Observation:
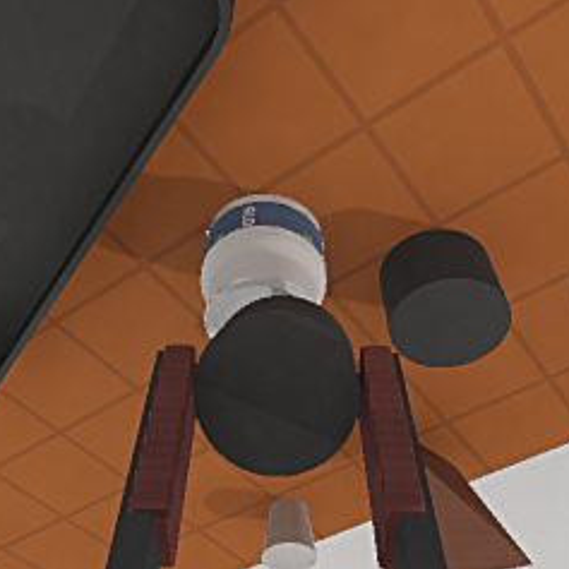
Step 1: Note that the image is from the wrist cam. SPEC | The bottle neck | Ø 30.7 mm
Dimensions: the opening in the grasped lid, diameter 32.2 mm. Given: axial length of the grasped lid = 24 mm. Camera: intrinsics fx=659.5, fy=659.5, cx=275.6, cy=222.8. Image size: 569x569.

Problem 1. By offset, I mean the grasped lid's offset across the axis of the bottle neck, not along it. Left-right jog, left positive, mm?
5.5 mm

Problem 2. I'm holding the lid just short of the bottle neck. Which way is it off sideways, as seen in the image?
Right.

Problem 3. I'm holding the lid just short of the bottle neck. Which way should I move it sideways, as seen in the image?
Left.

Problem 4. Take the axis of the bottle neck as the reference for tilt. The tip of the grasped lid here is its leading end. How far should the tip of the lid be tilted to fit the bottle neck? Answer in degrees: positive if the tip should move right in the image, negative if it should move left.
-4°

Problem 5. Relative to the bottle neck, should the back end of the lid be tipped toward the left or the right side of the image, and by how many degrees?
Toward the right side, 4 degrees

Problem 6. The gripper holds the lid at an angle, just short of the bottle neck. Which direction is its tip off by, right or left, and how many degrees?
Right, 4 degrees

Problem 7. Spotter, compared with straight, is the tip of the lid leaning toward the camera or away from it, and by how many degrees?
Away from the camera, 33°
